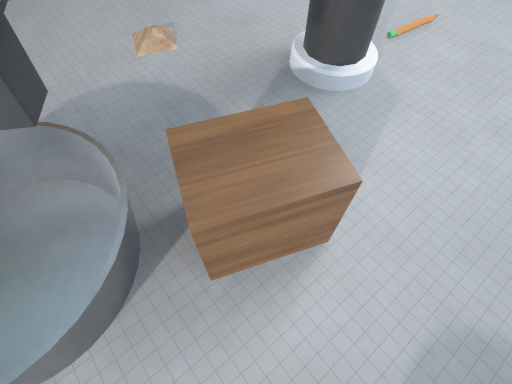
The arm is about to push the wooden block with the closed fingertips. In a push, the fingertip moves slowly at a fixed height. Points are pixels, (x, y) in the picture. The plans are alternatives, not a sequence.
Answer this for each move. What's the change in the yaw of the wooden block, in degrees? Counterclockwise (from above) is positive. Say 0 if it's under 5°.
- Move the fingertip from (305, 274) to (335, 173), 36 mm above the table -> 38
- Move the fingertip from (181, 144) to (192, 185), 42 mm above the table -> 21
